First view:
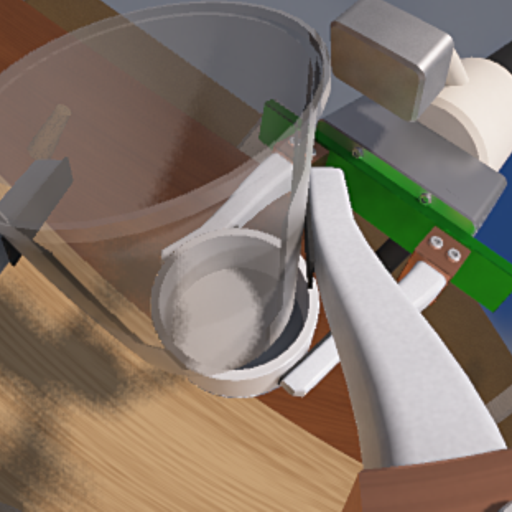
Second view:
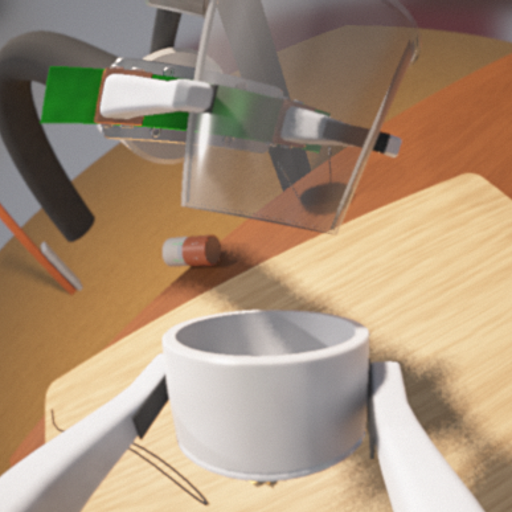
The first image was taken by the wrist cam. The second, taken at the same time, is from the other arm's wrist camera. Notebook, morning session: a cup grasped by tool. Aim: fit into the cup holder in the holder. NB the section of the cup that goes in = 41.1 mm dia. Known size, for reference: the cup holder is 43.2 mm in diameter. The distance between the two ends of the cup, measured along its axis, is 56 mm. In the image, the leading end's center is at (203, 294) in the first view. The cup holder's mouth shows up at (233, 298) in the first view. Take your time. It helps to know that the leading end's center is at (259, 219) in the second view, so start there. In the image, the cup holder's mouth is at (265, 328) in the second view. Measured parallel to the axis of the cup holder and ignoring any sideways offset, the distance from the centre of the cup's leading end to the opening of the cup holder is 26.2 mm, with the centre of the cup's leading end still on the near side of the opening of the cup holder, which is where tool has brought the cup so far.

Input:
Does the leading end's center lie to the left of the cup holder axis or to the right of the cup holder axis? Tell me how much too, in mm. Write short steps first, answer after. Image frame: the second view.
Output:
Leading end at (259, 219), cup holder at (265, 328)
Gap along the axis ≈ 26.2 mm
Pushed straight in, it lands at (260, 318)
Its miss has a component of 5.3 px to the left
Scale that way ≈ 3.95 px/mm
Offset = 5.3 / 3.95 = 1.3 mm
Final answer: 1.3 mm left

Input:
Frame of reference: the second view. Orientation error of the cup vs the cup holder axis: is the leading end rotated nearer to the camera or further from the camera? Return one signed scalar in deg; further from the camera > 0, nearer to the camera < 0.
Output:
4

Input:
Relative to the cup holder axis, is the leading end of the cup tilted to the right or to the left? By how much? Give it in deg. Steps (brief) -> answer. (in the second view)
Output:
Leading end at (259, 219)
50 mm back along its center line: (305, 45)
If it were straight, that would be at (269, 46)
The difference has a component of 35.7 px to the right
At about 3.66 px/mm, that's 35.7 / 3.66 = 9.8 mm
Its rear end leans asin(9.8 / 50) = 11° that way, so its leading end points to the left
Final answer: 11° left

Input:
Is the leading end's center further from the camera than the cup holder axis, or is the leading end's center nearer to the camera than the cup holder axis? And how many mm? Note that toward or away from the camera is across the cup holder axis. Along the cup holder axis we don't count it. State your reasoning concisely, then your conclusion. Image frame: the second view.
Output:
The second view: leading end at (259, 219), cup holder at (265, 328)
The first view: leading end at (203, 294), cup holder at (233, 298)
Let g be the gap along the axis, d the offset away from the second view's camera, and s the offset to the right in the second view
s ≈ -1.3 mm
In the second view it looks 28.3 mm out along the axis: 0.97 g + 0.23 d = 28.3
In the first view it looks 1.6 mm out along the axis: 0.41 g - 0.7 d + 0.59 s = 1.6
Solving: g = 26.3 mm, d = 12.0 mm
Final answer: 12.0 mm further

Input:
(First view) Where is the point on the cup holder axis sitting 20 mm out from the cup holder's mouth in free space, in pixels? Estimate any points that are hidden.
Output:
(229, 266)

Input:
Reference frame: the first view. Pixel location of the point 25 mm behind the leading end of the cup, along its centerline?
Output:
(174, 220)

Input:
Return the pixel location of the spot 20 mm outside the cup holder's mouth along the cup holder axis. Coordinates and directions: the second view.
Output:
(264, 243)

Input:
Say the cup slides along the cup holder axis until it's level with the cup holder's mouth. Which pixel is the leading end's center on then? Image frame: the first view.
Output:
(214, 332)
